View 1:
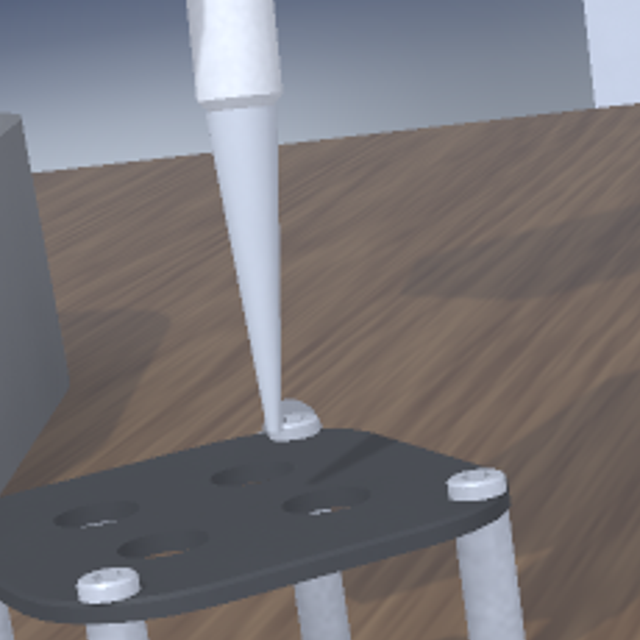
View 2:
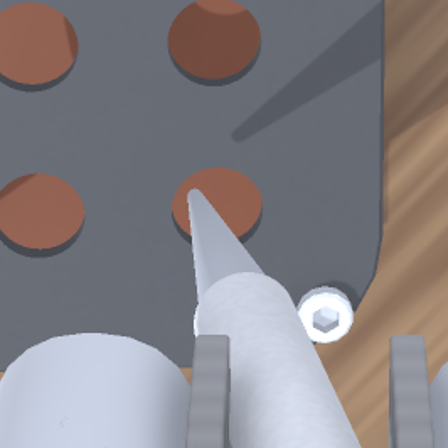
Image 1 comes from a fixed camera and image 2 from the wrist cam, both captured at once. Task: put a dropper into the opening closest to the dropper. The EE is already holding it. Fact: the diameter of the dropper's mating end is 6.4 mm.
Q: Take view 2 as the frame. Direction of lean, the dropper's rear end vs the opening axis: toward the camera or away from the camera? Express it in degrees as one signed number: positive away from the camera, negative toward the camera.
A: -5.7
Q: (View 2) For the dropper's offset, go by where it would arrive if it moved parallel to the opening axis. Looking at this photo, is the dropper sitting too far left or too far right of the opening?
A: It's sitting too far left.
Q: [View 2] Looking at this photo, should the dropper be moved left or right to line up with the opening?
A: It should be moved right.
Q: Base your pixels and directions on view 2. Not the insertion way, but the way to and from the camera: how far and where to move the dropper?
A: 4.4 mm farther from the camera
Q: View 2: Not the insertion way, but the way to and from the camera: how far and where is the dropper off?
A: 4.4 mm too close to the camera
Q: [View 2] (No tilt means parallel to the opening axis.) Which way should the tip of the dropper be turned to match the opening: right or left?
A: Right
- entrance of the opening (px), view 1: (326, 500)
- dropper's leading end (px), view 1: (274, 432)
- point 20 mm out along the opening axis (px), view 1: (293, 282)
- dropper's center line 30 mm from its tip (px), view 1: (239, 94)
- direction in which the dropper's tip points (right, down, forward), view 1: [0.10, 0.97, 0.22]
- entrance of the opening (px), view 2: (217, 209)
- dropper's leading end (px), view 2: (194, 195)
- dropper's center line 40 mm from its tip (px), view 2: (267, 376)
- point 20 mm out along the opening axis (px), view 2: (225, 312)
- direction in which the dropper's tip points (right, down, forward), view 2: [-0.18, -0.20, 0.96]
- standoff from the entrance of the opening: 6.3 mm
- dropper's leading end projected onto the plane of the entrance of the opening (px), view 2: (193, 167)
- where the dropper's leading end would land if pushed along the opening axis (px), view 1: (285, 498)
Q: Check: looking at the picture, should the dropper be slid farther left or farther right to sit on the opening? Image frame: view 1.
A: Farther right
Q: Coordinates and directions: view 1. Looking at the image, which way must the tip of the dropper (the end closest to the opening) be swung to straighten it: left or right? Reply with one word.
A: right
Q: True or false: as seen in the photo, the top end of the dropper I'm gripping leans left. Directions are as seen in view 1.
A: False
